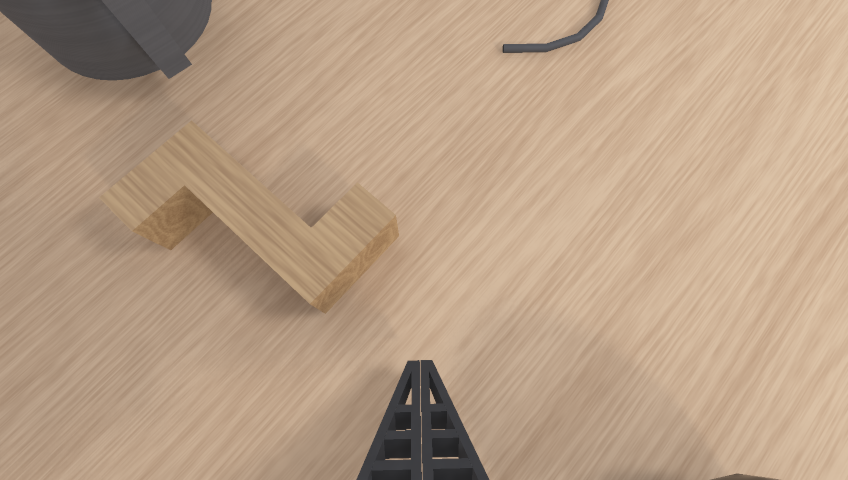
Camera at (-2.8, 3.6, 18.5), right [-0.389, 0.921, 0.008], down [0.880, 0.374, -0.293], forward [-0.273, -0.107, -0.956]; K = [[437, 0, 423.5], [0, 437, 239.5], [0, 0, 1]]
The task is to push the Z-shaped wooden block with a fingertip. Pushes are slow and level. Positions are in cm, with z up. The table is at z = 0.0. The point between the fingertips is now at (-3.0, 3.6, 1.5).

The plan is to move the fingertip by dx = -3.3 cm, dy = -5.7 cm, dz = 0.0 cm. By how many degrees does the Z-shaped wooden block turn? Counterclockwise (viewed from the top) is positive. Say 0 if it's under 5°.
9

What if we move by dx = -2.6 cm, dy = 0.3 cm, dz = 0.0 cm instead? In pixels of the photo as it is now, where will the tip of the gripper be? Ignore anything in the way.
(454, 305)
